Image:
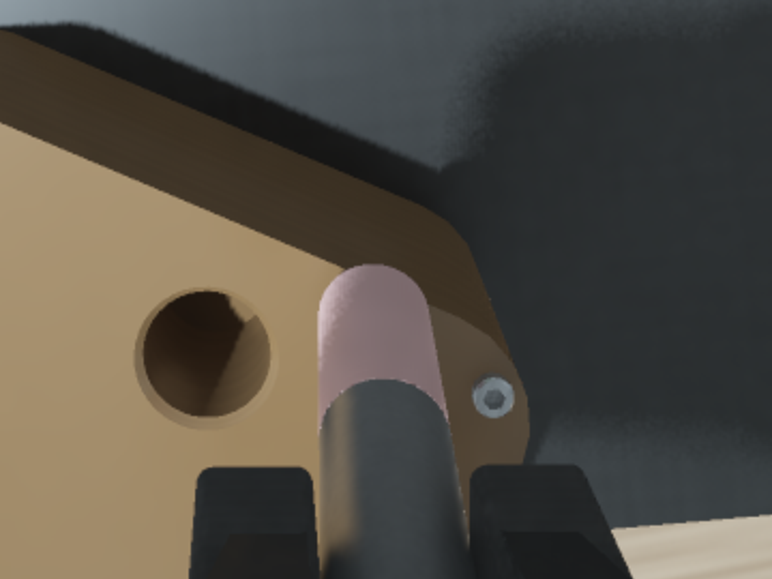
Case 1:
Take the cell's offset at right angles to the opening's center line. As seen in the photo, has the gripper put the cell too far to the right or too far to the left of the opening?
It has put it too far to the right.
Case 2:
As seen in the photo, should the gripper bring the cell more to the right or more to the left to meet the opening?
It should bring it more to the left.
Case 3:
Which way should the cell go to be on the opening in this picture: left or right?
left
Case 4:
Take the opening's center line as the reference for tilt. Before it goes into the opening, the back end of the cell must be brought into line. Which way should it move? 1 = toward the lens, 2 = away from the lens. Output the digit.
1
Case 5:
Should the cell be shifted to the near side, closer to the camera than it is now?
No
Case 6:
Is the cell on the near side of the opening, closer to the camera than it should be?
Yes
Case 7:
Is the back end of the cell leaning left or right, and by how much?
Left, 2.2°
